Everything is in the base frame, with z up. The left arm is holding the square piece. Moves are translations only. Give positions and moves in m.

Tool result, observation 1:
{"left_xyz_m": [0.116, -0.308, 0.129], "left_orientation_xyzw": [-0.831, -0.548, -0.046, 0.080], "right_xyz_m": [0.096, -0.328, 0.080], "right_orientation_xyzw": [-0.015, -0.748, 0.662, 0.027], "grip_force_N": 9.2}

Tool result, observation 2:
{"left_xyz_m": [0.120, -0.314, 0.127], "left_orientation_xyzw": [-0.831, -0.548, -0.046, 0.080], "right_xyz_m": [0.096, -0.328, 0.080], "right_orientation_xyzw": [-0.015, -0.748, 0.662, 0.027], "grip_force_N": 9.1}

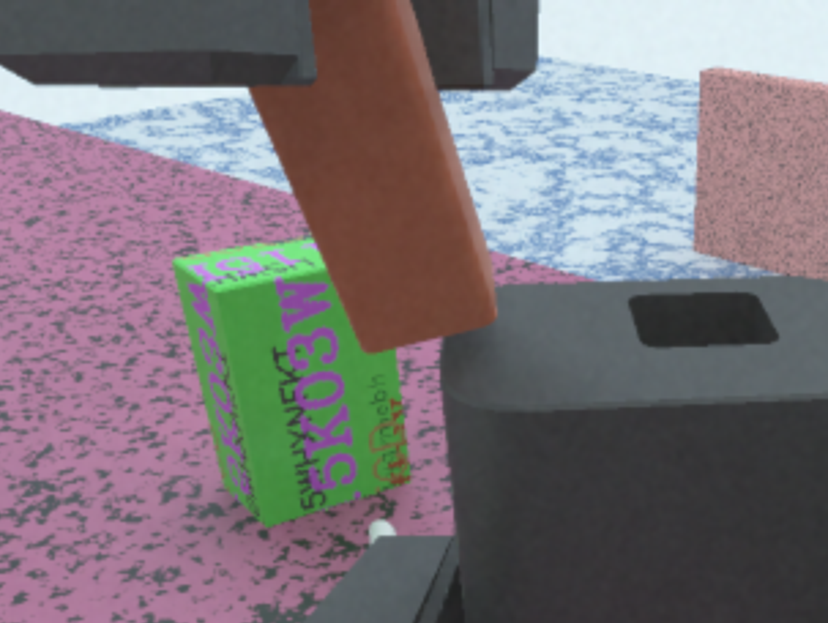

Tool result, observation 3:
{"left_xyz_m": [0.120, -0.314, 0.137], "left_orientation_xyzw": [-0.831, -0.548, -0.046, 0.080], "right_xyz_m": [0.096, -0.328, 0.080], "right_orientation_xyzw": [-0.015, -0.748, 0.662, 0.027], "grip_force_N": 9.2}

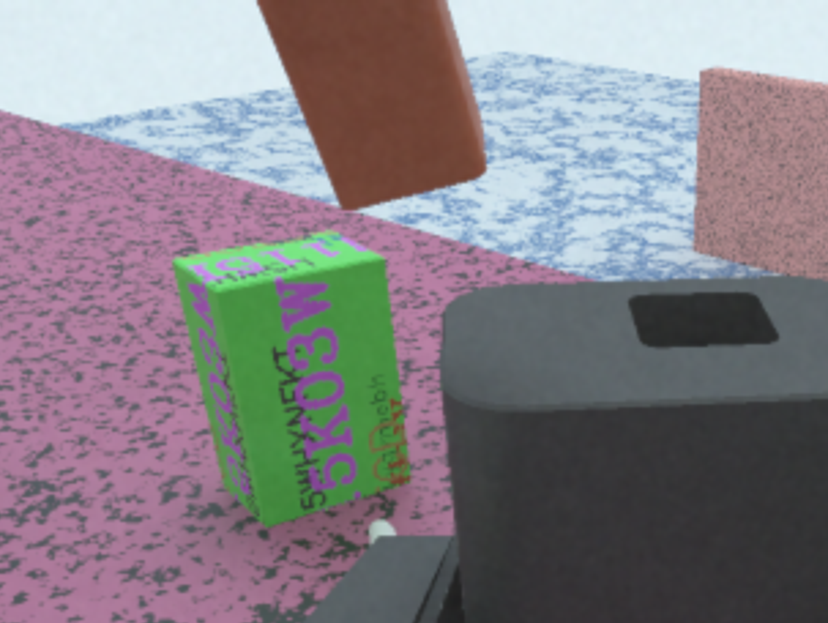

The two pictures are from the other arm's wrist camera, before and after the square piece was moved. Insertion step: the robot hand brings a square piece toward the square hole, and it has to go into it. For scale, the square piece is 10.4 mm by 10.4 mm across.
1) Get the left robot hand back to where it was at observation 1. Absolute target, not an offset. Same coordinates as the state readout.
[0.116, -0.308, 0.129]
